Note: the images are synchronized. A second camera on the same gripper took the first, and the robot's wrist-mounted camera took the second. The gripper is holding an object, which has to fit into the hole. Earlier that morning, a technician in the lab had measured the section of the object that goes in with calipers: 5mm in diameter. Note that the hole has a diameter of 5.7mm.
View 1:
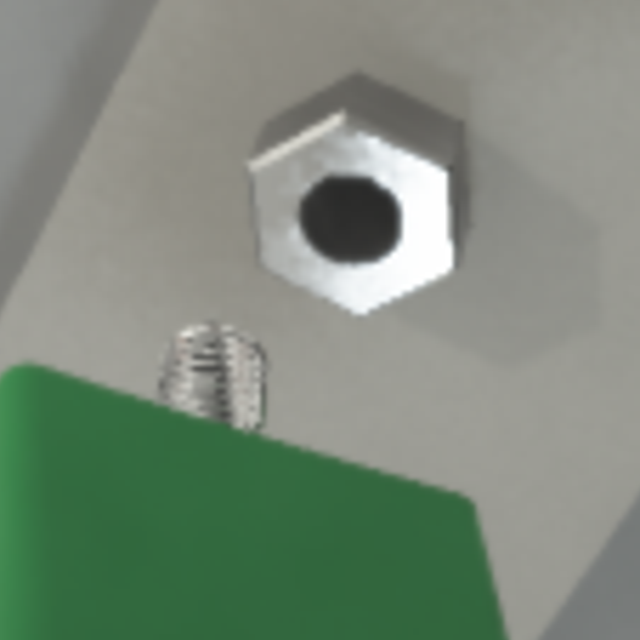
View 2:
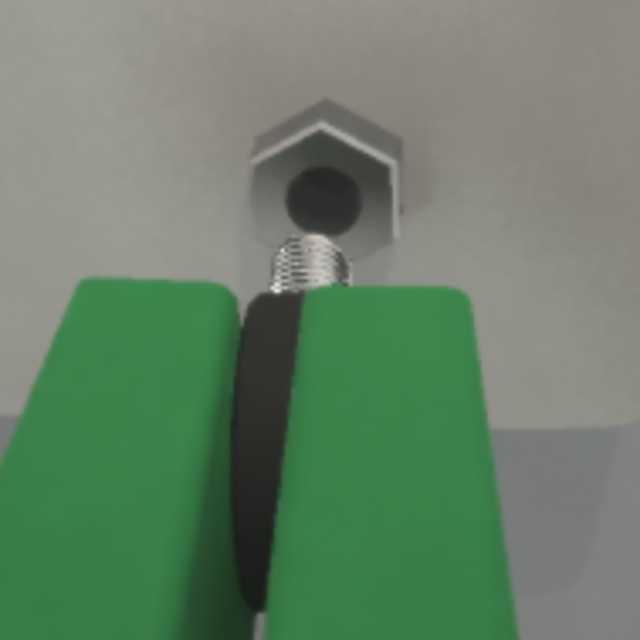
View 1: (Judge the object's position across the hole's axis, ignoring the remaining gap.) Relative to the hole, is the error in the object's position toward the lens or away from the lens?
Toward the lens
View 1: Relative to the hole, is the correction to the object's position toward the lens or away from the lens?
Away from the lens
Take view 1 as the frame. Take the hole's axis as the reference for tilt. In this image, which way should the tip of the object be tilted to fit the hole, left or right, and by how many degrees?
Right, 8 degrees
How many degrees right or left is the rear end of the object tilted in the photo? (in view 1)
8° right.
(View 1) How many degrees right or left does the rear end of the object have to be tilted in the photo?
8° left.
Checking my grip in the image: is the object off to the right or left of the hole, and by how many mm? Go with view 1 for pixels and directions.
Left, 4 mm
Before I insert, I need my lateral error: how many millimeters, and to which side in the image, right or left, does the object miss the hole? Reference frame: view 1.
4 mm, left
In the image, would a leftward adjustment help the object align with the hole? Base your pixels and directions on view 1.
No
